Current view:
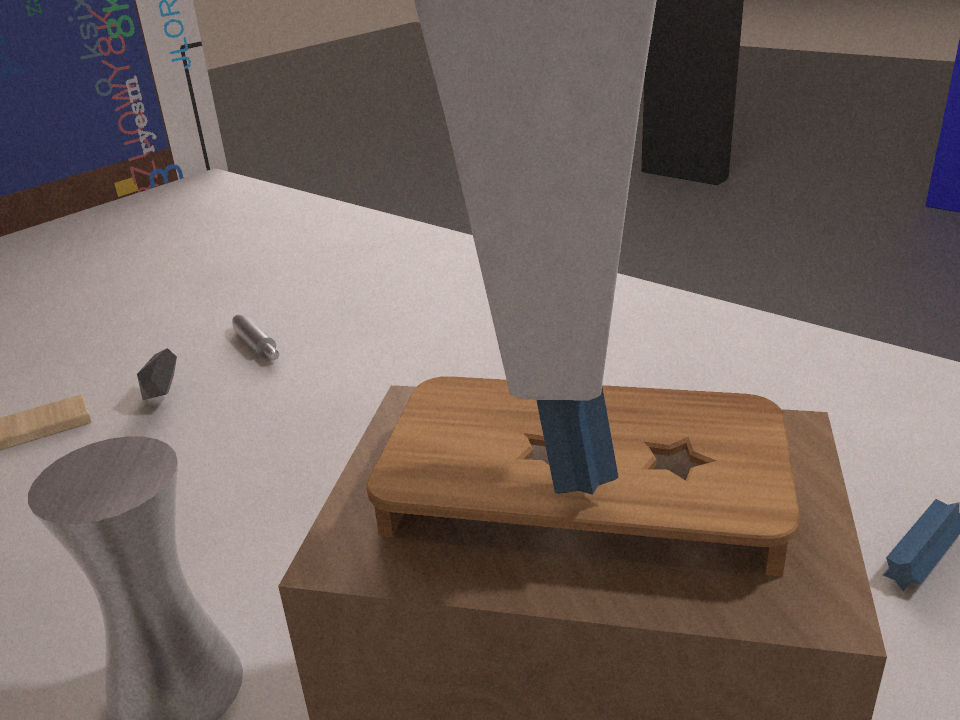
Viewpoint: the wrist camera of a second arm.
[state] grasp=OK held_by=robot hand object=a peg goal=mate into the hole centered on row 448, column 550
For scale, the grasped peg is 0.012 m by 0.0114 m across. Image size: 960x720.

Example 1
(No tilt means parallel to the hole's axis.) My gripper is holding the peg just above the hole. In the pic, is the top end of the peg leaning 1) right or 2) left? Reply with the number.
2
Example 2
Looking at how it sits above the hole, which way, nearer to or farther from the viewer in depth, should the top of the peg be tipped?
Toward the viewer
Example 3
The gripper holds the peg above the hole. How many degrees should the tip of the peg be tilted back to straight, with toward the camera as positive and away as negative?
-14°
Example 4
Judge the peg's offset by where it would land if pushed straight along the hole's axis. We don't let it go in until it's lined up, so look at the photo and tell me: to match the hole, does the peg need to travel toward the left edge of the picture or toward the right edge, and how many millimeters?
Toward the left edge, 6.4 mm
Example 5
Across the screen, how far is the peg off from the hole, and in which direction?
6.4 mm to the right
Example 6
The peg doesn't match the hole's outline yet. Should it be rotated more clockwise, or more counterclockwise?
It should be rotated more clockwise.
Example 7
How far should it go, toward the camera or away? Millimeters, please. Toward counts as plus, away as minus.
-16.0 mm
